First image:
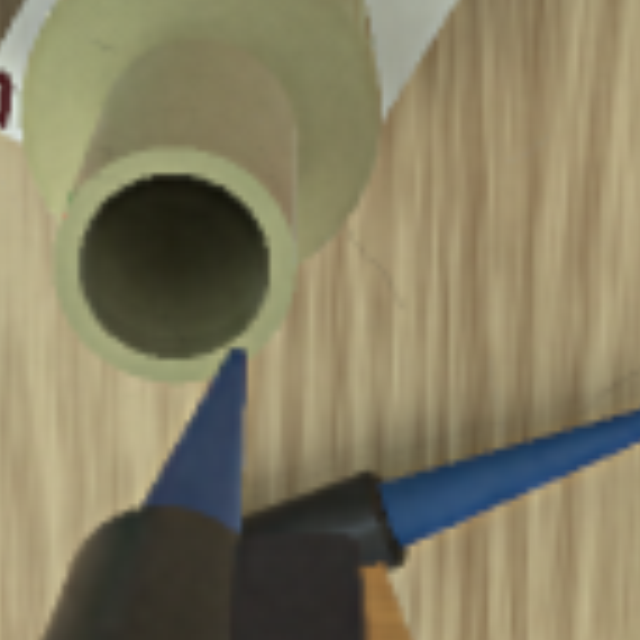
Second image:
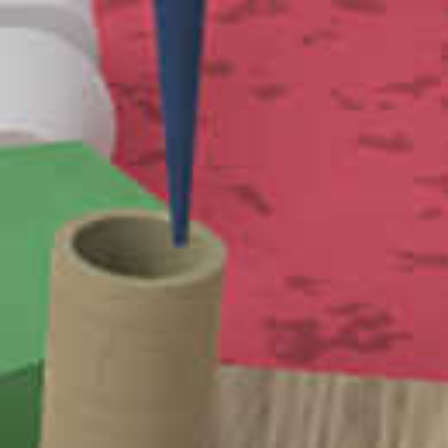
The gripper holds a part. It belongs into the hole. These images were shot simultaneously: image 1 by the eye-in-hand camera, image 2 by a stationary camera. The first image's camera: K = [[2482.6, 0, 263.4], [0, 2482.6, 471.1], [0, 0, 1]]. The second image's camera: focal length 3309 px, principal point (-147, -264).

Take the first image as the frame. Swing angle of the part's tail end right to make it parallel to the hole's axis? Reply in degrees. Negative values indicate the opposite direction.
4

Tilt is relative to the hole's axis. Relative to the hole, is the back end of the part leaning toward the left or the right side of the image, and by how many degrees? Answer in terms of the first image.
Toward the left side, 4 degrees

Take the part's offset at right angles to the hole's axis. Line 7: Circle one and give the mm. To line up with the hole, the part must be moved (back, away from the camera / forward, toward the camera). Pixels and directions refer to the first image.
Forward, toward the camera, 4.9 mm

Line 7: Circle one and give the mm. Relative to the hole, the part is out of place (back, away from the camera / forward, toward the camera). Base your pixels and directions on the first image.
Back, away from the camera, 4.9 mm
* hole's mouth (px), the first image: (174, 267)
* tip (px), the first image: (237, 357)
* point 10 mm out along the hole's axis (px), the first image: (167, 306)
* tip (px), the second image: (180, 243)
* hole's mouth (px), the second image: (139, 246)
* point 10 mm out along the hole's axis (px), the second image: (145, 157)
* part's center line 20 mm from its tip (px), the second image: (179, 59)
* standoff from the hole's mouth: 3.7 mm
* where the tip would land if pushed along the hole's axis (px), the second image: (177, 277)
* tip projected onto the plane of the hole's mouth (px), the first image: (238, 341)
